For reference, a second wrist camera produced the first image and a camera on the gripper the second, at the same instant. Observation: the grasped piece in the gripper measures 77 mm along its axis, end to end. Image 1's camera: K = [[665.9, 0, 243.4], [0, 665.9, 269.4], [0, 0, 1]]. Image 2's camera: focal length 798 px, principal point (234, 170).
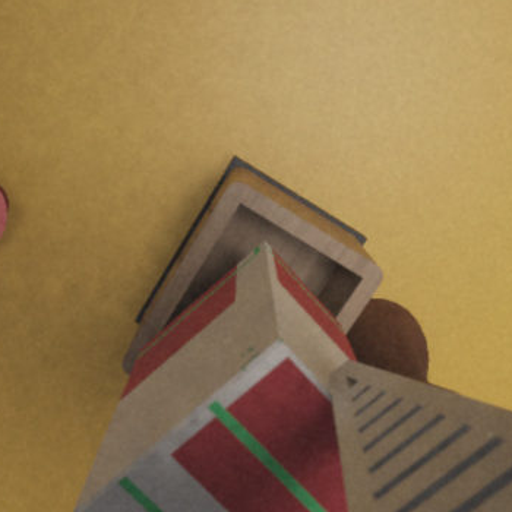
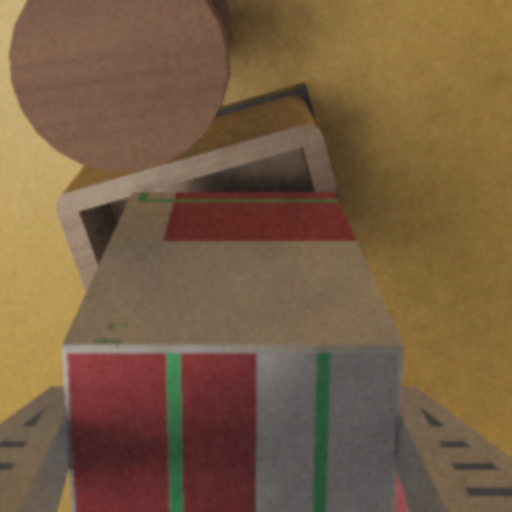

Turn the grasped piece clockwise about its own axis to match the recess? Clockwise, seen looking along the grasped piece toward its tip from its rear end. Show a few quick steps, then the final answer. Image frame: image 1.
Across its tip, its midline runs from (182, 385) to (301, 284)
Matched to the recess, that would run from (199, 398) to (283, 269)
So it's rolled about 16° clockwise
Answer: No

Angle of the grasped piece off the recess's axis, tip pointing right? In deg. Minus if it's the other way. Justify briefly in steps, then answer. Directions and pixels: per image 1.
Tip at (240, 335)
50 mm back along its center line: (239, 420)
If it were straight, that would be at (239, 420)
The difference has a component of 0.0 px left
At about 4.99 px/mm, that's 0.0 / 4.99 = 0.0 mm
Its rear end leans asin(0.0 / 50) = 0° that way
Answer: 0

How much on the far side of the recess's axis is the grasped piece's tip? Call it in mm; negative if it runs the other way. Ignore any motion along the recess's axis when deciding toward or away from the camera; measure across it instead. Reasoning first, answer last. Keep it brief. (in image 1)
Image 1: tip at (240, 335), recess at (250, 321)
Image 2: tip at (233, 256), recess at (214, 257)
Let g be the gap along the axis, d the offset away from image 1's camera, and s the offset to the right in image 1
s ≈ -2.7 mm
In image 1 it looks 3.8 mm out along the axis: 0.32 g + 0.95 d + 0.02 s = 3.8
In image 2 it looks -0.6 mm out along the axis: 0.35 g - 0.74 d - 0.57 s = -0.6
Solving: g = 1.4 mm, d = 3.6 mm
Answer: 3.6

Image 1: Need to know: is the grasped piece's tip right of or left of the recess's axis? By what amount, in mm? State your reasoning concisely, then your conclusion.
Tip at (240, 335), recess at (250, 321)
Gap along the axis ≈ 1.5 mm
Pushed straight in, it lands at (240, 333)
Its miss has a component of 9.9 px left
Scale that way ≈ 3.64 px/mm
Offset = 9.9 / 3.64 = 2.7 mm
Answer: Left, 2.7 mm
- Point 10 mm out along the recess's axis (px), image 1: (250, 333)
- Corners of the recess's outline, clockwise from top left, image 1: (240, 202), (363, 277), (259, 430), (141, 363)
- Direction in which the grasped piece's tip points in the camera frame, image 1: [0.00, -0.24, 0.97]
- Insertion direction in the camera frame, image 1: [0.00, -0.24, 0.97]
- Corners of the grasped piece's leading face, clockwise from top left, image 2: (136, 194), (330, 194), (327, 316), (140, 316)
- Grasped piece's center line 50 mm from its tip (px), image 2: (233, 359)
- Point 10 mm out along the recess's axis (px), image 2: (213, 273)
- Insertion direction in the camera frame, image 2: [0.00, -0.24, 0.97]
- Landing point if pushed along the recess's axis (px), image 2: (233, 254)
